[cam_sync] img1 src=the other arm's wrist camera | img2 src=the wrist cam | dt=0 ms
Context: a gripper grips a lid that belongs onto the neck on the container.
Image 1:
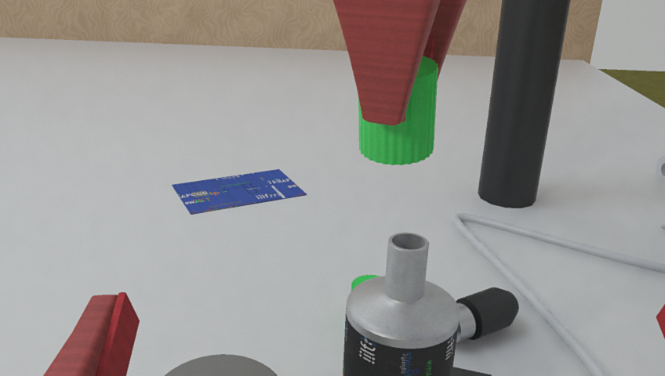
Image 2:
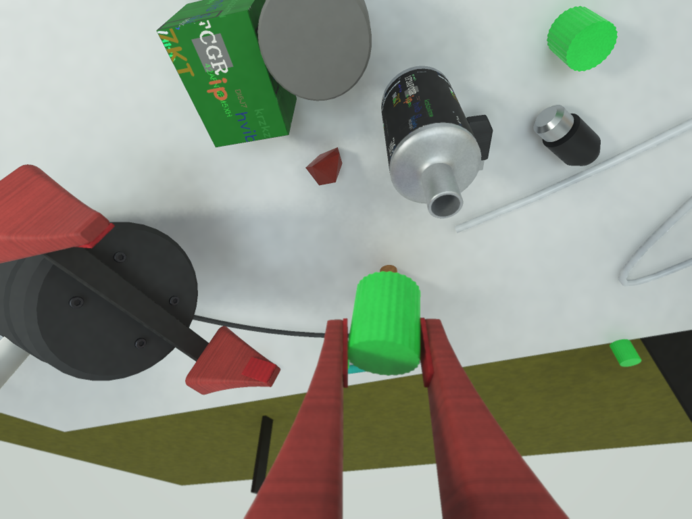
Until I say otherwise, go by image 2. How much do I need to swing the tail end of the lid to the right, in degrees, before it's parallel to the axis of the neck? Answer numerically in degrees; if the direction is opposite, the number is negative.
8
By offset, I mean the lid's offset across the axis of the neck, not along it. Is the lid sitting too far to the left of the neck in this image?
Yes
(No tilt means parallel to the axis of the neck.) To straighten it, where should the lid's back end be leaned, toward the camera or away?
It should be leaned away from the camera.
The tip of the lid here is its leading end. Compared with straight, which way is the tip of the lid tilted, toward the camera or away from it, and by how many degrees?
Away from the camera, 3°
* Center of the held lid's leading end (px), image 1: [396, 147]
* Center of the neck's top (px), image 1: [408, 241]
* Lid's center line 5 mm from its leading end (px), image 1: [396, 130]
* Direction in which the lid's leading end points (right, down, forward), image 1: [0.04, 0.86, 0.51]
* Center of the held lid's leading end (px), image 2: [388, 292]
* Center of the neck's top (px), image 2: [445, 205]
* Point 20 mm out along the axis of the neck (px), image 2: [456, 242]
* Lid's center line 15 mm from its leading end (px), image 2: [384, 333]
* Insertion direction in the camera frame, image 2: [0.00, -0.75, 0.67]
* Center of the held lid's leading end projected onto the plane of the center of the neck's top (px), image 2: [380, 208]
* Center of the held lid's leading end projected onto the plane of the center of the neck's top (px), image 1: [385, 278]
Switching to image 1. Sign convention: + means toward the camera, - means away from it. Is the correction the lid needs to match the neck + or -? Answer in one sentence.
The correction is -.
